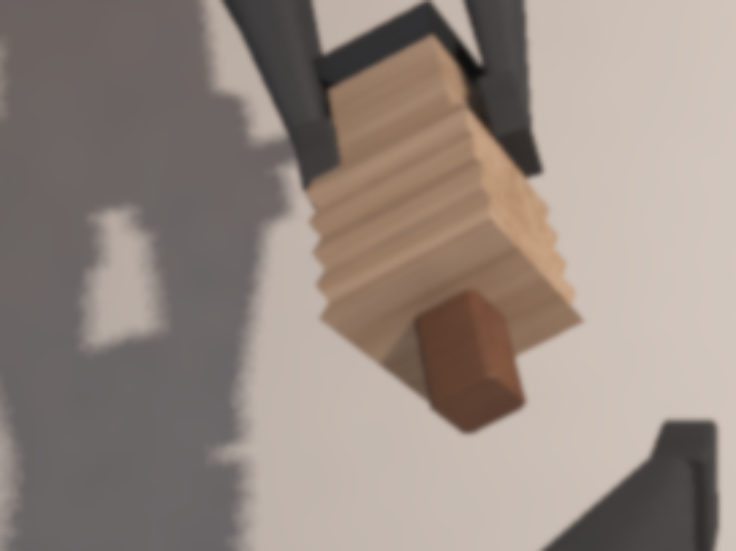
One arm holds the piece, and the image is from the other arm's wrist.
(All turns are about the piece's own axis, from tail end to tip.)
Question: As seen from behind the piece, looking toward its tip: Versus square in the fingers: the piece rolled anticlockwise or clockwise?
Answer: Clockwise

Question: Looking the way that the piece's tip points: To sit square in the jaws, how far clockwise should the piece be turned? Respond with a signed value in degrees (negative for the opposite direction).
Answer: -17
